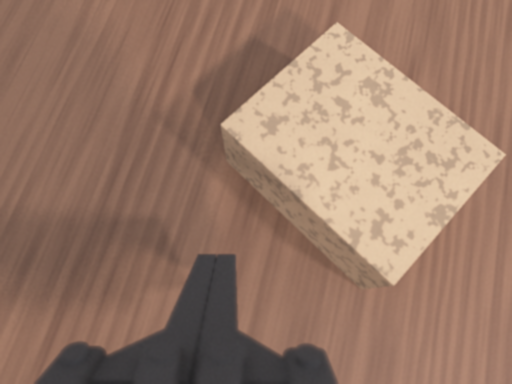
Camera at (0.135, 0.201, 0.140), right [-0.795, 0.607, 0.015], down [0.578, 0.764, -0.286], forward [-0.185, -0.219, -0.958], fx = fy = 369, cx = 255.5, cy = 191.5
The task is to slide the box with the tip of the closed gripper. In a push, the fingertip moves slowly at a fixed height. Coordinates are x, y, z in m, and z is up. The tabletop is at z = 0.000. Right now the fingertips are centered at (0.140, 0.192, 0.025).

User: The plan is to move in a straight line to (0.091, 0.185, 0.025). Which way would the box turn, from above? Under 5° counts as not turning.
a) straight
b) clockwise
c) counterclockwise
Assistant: a

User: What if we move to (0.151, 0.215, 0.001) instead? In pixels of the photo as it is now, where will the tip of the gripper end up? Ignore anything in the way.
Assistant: (235, 365)

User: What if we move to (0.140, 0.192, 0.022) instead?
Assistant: (218, 288)
